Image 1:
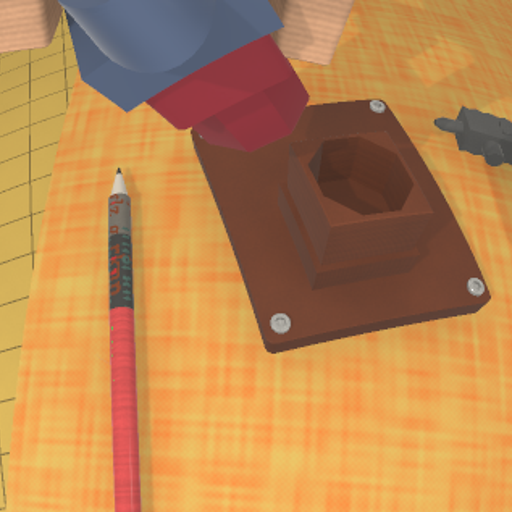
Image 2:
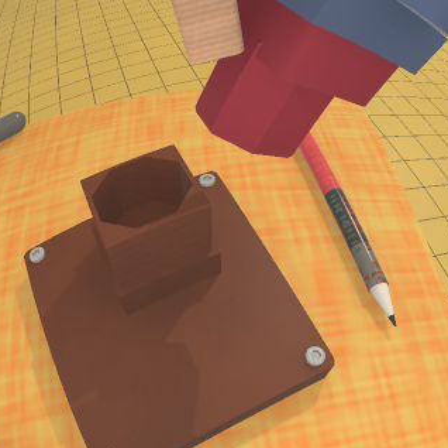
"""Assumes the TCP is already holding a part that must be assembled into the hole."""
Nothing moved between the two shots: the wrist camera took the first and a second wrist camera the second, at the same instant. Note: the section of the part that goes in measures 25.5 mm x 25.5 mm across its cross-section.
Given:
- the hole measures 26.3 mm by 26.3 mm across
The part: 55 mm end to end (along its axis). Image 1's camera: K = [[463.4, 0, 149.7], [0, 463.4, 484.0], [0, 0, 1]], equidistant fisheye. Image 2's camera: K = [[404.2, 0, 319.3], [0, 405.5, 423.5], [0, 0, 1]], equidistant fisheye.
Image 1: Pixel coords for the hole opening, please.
(361, 173)

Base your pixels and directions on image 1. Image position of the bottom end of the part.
(253, 108)

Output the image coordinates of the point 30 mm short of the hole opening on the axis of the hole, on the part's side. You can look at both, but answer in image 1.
(383, 91)

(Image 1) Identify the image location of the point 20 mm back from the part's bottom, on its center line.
(209, 55)

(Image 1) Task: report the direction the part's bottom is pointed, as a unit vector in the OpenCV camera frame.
[0.58, -0.08, 0.81]

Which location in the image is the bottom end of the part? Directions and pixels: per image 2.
(248, 127)

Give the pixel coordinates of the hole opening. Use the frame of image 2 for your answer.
(141, 189)

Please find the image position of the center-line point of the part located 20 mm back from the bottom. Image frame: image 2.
(290, 59)

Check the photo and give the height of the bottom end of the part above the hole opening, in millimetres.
19

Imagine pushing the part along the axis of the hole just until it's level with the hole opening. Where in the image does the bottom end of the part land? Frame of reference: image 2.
(242, 182)

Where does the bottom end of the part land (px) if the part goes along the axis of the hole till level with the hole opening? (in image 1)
(255, 159)

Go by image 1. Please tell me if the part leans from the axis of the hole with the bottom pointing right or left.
Right

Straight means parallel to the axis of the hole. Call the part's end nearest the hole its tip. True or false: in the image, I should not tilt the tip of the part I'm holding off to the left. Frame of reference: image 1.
False

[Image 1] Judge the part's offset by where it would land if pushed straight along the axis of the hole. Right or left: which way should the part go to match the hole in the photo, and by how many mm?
Right, 28 mm

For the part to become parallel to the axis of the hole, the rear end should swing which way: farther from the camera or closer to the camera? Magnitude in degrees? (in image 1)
11° farther

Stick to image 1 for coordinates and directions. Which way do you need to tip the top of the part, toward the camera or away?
away

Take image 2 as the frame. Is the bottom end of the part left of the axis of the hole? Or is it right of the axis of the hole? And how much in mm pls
28 mm right

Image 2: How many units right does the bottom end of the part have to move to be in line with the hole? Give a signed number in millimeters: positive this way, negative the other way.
-28

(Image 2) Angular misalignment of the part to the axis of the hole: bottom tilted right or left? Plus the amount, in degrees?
22° left
